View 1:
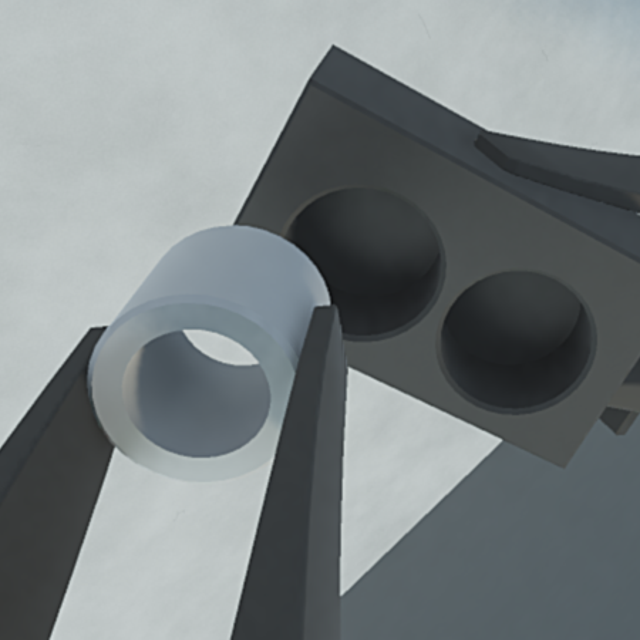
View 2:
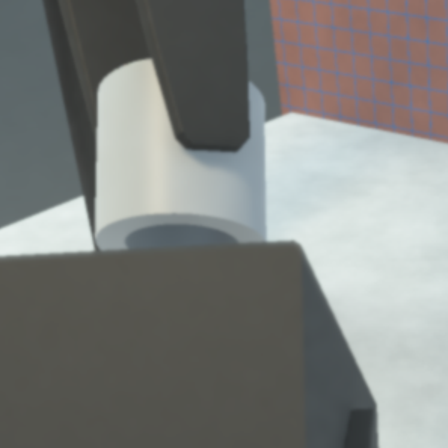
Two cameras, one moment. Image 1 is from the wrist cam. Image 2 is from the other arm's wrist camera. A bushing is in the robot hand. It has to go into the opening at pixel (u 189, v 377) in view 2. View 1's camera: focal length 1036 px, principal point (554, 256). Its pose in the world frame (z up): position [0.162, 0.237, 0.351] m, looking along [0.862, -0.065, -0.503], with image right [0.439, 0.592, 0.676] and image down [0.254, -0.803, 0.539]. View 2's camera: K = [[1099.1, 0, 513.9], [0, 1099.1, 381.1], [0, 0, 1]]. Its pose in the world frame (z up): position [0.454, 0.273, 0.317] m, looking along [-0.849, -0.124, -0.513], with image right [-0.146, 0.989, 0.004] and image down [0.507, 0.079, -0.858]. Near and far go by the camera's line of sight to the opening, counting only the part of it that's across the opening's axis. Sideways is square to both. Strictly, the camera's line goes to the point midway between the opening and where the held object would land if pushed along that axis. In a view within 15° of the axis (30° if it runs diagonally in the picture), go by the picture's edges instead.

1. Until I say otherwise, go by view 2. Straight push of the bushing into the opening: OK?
No. Move the bushing 1.0 mm right and 17.0 mm to the near side. Then guide it straight in.
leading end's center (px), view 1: (239, 310)
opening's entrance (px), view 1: (361, 265)
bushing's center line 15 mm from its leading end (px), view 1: (219, 351)
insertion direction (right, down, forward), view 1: [-0.09, -0.35, 0.93]
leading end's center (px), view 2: (182, 244)
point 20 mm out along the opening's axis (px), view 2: (189, 255)
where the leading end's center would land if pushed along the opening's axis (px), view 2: (182, 401)
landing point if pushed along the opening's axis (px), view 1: (269, 249)
